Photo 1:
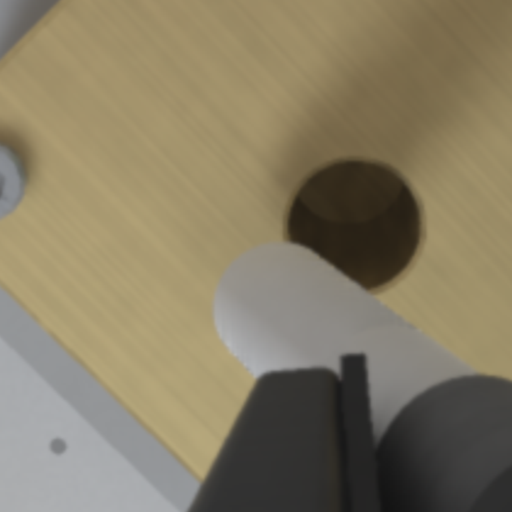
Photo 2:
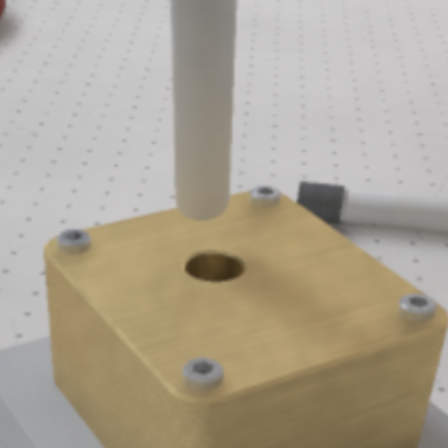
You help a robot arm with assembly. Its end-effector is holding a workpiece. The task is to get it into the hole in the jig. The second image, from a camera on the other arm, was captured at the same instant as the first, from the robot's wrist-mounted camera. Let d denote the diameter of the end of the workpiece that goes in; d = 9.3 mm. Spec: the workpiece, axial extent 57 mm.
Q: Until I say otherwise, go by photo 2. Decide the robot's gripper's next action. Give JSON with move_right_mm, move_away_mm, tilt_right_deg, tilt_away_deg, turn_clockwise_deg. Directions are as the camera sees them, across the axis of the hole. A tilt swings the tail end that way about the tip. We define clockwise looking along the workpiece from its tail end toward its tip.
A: {"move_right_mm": 2.5, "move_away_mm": -6.7, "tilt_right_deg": 2, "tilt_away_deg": 15, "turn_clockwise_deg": 0}

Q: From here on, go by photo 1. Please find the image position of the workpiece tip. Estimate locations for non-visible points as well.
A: (273, 303)

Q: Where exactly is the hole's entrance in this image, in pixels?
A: (354, 227)

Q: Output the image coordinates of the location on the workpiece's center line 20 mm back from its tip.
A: (349, 369)

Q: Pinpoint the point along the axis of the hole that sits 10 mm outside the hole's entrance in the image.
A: (357, 257)

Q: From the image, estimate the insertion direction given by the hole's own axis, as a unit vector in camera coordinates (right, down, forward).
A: [0.00, -0.29, 0.96]

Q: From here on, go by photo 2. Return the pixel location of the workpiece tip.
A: (202, 203)

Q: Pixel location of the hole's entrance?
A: (214, 265)

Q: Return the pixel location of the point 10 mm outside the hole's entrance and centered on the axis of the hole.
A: (217, 210)

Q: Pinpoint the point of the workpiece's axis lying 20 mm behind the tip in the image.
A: (202, 98)

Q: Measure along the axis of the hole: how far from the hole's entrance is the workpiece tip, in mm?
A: 7.9 mm

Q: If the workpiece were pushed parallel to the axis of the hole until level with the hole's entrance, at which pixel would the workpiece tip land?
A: (200, 246)

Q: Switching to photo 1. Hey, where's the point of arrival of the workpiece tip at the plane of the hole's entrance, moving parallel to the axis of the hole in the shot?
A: (274, 277)
